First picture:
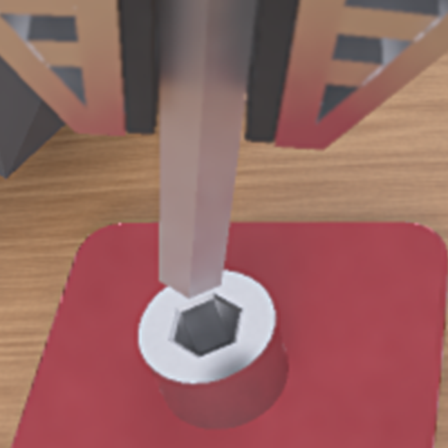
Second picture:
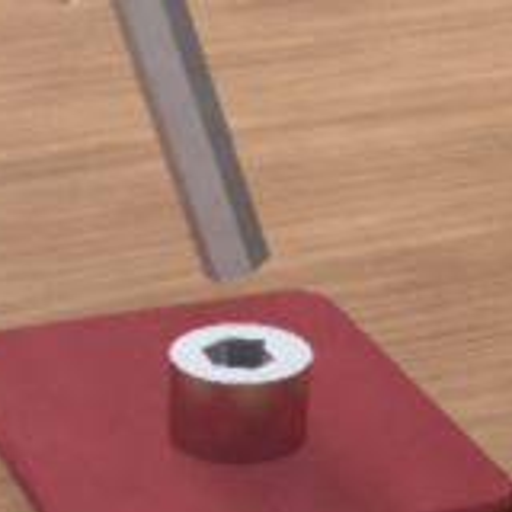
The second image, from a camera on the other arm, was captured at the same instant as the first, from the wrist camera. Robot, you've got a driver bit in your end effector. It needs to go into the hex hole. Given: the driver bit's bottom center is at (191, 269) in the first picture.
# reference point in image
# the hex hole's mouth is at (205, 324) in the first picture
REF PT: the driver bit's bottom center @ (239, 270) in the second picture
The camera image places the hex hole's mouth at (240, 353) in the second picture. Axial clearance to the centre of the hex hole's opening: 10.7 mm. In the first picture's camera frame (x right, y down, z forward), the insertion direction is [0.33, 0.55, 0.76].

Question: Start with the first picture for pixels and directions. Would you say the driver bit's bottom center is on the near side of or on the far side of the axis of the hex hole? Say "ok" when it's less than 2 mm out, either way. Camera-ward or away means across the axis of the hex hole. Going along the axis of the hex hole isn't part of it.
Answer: ok
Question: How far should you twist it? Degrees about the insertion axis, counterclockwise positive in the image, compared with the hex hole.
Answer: -6.3
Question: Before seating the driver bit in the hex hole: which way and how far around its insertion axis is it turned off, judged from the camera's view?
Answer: counterclockwise 6.3°
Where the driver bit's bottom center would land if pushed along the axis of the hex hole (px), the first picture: (211, 324)
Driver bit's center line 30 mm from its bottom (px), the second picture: (156, 27)
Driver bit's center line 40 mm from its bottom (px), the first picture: (205, 52)
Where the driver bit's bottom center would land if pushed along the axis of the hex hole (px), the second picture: (234, 354)
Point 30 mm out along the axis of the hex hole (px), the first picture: (137, 149)
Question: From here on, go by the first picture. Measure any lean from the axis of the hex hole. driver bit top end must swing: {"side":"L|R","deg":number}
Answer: {"side":"L","deg":10.6}
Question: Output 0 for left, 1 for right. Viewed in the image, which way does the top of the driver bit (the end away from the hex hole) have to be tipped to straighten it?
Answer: 0
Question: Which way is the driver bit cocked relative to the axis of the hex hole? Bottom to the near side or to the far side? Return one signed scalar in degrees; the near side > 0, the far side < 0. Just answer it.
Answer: -18.4
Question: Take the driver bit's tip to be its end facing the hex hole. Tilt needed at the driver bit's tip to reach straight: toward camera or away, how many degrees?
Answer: Toward, 18.4°
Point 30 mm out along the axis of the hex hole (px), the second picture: (253, 107)
